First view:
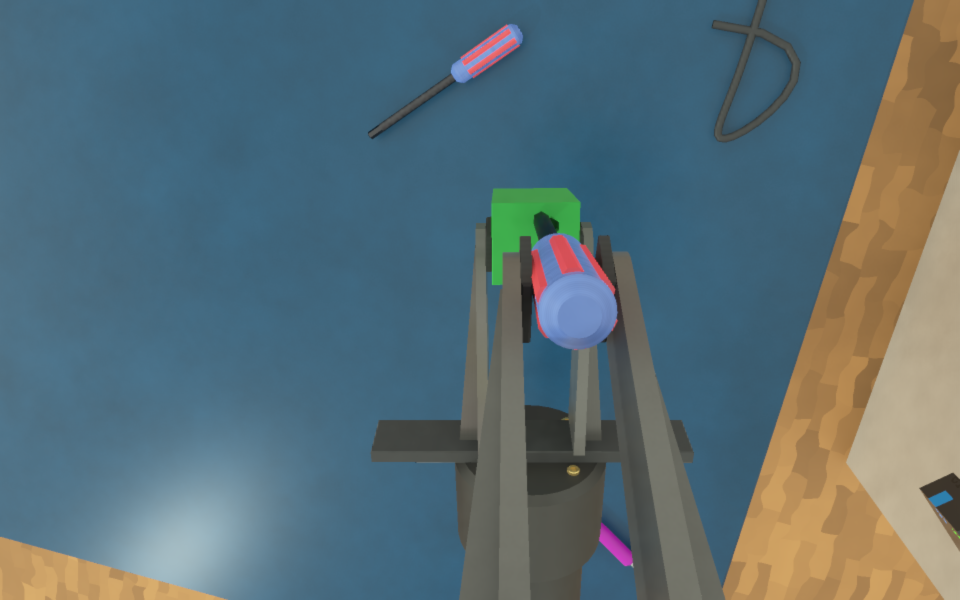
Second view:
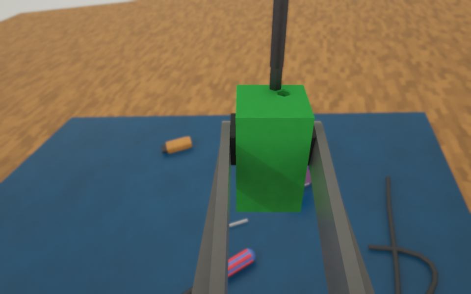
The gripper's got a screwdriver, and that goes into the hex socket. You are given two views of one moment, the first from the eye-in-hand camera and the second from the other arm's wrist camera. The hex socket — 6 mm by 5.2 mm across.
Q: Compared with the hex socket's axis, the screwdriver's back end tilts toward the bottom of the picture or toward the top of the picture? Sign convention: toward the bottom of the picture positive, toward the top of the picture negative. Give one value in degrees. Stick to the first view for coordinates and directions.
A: 0.0

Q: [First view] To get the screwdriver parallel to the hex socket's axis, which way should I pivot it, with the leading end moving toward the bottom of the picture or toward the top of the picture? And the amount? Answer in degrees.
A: 0.0°

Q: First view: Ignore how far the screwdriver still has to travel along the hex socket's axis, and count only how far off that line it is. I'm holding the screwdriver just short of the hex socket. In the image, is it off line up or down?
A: up

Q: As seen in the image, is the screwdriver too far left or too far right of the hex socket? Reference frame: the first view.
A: Too far left
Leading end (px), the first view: (541, 219)
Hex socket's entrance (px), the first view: (551, 226)
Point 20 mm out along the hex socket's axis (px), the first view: (555, 236)
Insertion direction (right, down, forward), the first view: [0.03, -0.25, 0.97]
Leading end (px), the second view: (275, 88)
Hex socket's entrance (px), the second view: (283, 92)
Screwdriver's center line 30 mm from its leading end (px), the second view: (280, 15)
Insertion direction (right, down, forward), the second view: [0.01, 0.81, 0.59]
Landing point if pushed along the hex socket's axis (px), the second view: (274, 90)
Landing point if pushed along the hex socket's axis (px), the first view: (540, 219)

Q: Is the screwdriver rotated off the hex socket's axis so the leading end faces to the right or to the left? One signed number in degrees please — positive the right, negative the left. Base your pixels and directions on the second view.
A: 0.0
